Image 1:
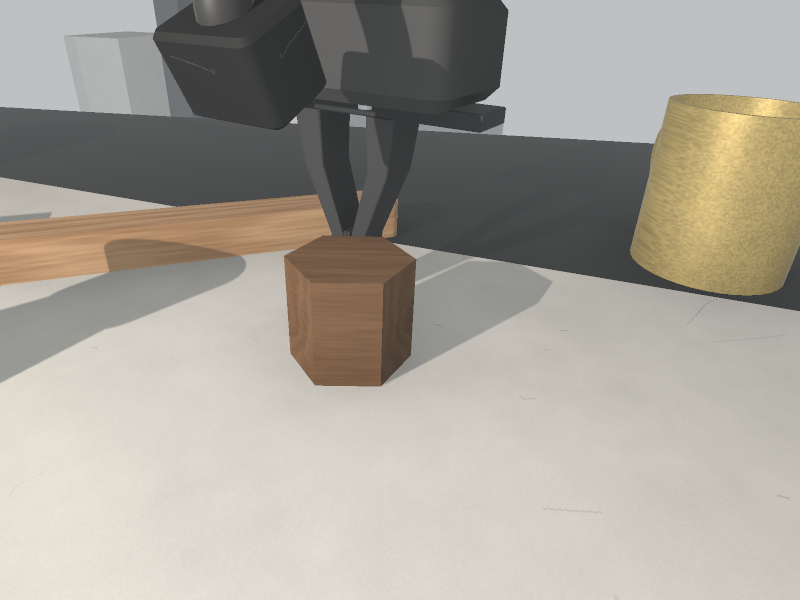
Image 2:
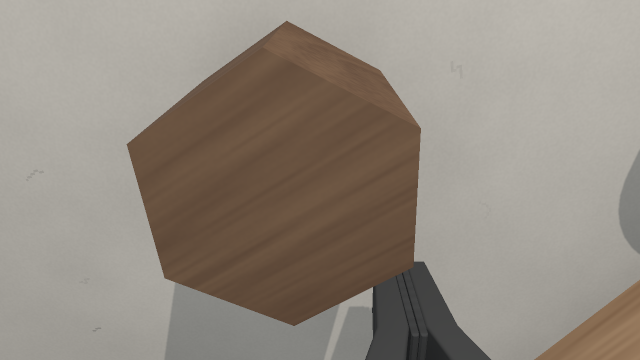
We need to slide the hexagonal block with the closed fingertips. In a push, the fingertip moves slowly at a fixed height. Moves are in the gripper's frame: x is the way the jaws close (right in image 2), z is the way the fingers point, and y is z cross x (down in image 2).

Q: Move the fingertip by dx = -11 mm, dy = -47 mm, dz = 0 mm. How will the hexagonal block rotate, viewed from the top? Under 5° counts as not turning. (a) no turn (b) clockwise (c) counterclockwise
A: c

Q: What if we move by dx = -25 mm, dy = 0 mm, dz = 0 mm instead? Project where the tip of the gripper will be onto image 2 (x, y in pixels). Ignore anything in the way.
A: (300, 289)
